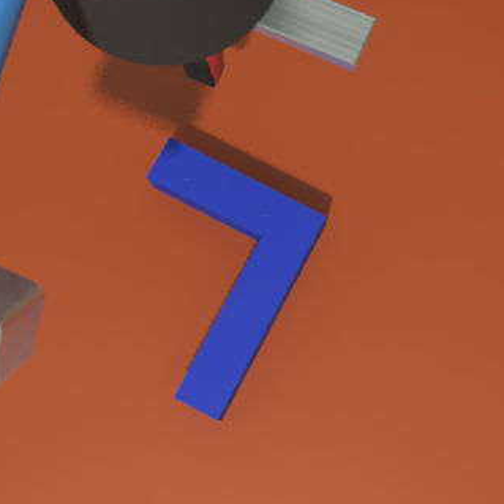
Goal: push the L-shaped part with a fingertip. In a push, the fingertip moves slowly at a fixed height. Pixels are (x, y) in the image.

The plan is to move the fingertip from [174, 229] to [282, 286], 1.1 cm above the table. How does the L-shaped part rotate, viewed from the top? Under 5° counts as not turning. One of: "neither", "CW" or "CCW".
neither
